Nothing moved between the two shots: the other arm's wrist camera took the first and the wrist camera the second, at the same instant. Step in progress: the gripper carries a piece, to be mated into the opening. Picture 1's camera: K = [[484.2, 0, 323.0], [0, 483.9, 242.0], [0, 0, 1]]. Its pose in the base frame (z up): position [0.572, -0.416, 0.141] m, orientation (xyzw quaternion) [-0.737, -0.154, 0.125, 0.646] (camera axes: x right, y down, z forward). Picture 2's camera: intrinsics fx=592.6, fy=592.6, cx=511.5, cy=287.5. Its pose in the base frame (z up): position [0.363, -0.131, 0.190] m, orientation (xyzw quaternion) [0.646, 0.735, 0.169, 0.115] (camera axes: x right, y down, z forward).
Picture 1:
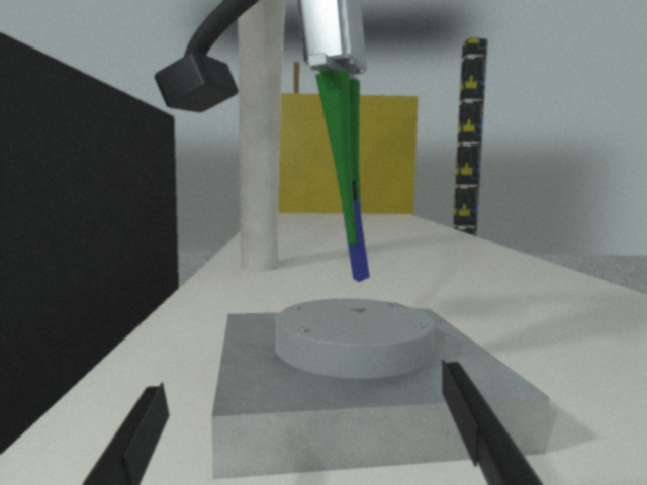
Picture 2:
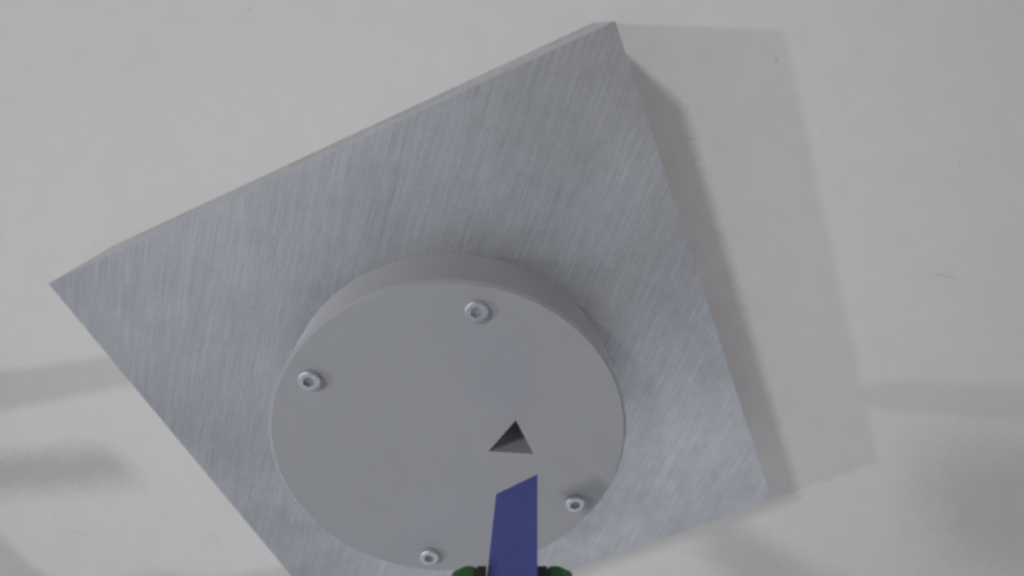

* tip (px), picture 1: [360, 279]
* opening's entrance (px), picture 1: [359, 310]
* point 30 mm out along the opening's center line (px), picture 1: [360, 267]
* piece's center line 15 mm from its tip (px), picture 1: [357, 258]
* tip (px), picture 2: [523, 494]
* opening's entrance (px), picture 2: [512, 441]
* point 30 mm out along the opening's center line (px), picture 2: [518, 520]
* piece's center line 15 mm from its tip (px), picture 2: [522, 533]
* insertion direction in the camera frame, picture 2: [-0.05, -0.40, 0.92]
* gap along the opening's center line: 21 mm
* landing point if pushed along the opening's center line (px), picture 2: [518, 441]
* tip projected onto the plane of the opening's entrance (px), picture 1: [359, 309]
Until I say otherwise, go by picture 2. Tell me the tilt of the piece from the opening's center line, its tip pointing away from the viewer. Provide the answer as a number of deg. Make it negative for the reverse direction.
9
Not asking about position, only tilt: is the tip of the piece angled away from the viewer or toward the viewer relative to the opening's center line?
away
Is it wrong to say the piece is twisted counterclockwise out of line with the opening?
Yes
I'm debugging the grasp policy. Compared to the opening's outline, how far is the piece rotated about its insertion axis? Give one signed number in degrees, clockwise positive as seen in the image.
24°
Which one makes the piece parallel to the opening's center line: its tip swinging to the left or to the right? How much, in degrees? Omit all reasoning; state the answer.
left, 4°
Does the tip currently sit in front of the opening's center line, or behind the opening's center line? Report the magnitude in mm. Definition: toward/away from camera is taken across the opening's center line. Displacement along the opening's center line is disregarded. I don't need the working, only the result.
0 mm
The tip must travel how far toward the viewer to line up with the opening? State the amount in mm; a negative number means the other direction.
0
